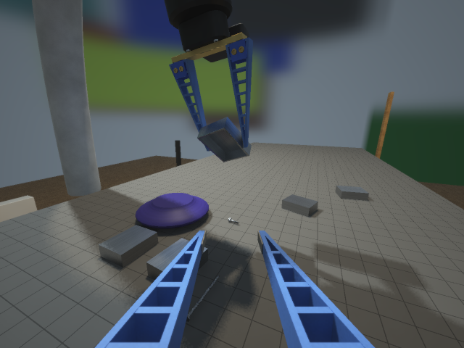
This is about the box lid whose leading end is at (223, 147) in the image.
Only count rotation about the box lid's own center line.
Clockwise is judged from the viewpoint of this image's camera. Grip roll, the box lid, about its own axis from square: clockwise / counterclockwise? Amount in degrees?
14° counterclockwise
